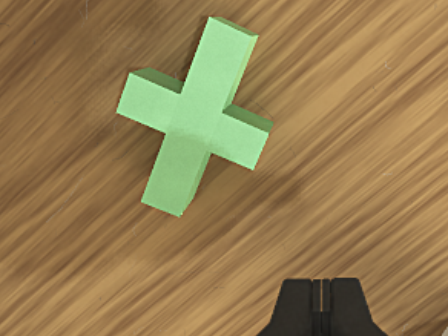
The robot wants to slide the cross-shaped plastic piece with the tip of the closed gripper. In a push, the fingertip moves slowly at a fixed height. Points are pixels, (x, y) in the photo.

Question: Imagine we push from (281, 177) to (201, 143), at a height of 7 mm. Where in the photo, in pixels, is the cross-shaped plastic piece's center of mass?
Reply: (200, 117)

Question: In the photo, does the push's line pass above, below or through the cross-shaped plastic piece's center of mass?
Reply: Below it

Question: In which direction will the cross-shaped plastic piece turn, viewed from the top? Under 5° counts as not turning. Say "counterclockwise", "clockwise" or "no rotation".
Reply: clockwise
